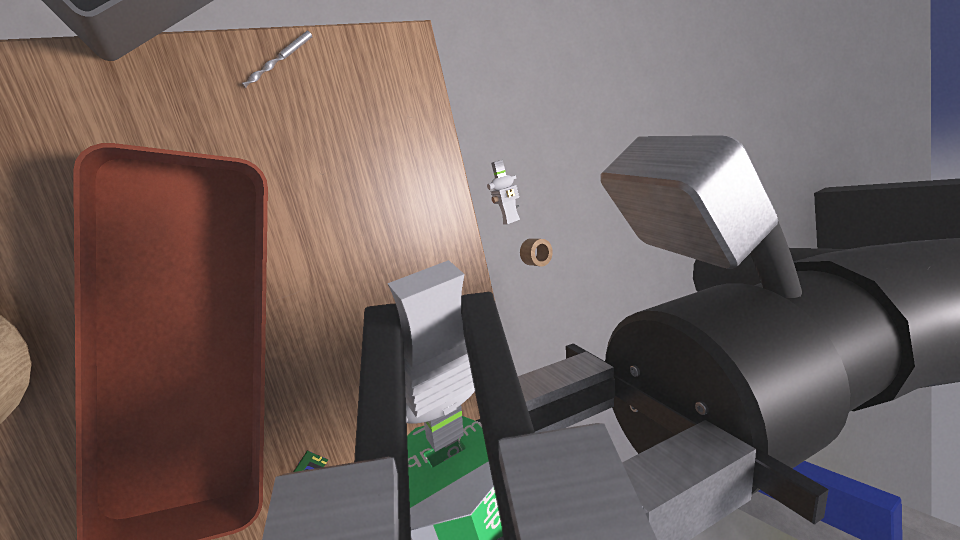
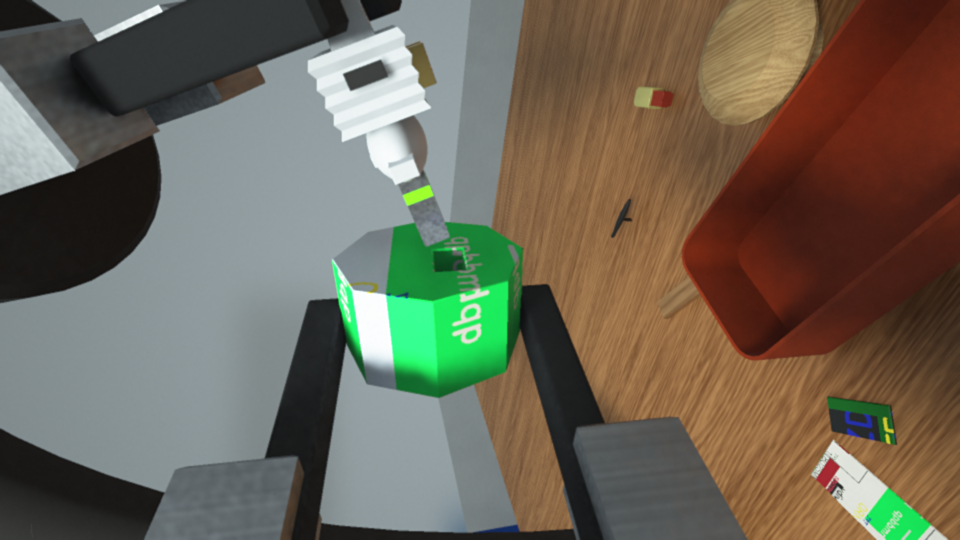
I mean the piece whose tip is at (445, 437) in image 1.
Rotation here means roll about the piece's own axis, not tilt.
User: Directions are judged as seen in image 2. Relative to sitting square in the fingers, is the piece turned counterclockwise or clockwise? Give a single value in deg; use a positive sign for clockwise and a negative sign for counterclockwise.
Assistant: -24
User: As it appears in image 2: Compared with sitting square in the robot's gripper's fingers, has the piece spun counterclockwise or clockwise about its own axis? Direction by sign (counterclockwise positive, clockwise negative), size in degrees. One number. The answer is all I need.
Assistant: 24
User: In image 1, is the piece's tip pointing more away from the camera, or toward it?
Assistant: Away
